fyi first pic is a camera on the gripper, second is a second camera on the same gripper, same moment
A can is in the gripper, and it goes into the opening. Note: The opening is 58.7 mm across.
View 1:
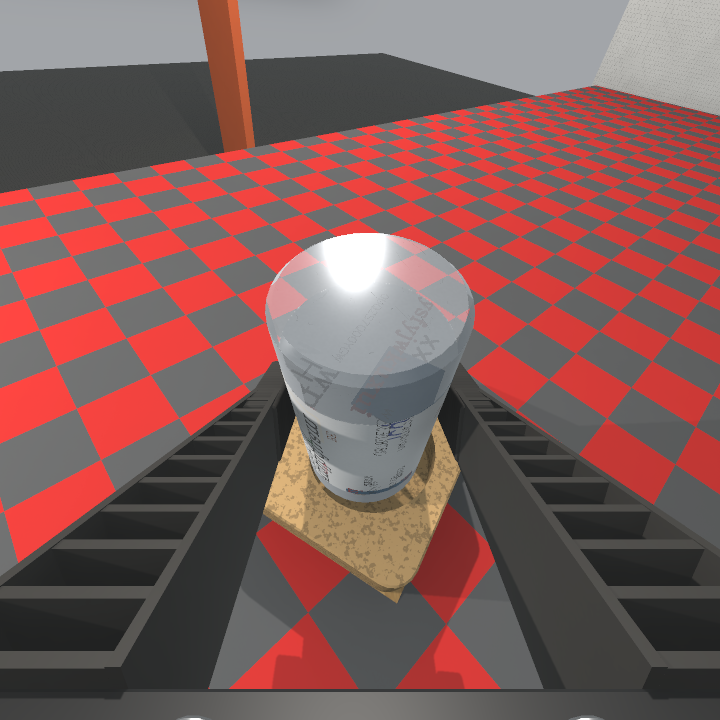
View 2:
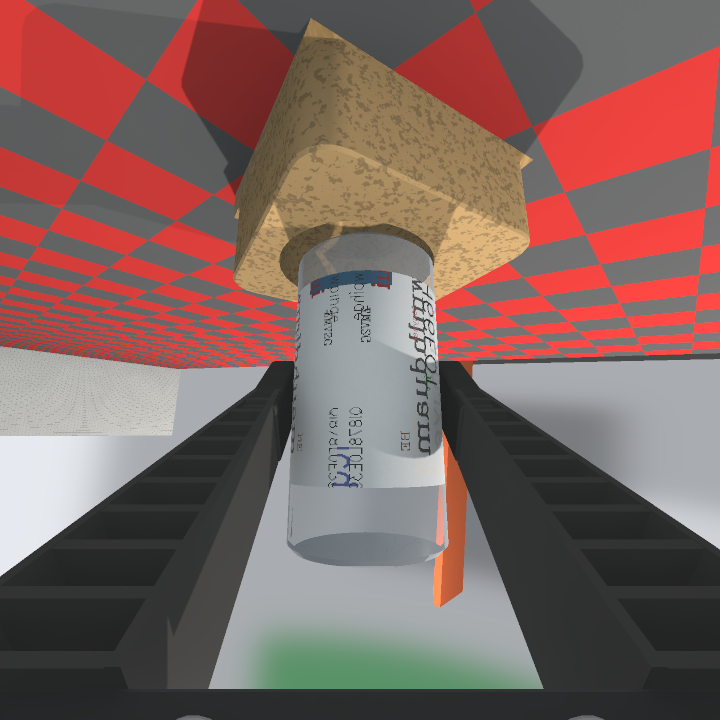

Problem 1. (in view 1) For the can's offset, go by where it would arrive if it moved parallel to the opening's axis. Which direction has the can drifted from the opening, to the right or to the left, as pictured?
It has drifted to the left.
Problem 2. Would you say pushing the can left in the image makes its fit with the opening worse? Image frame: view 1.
Yes
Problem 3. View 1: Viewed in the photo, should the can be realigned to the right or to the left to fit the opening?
Right
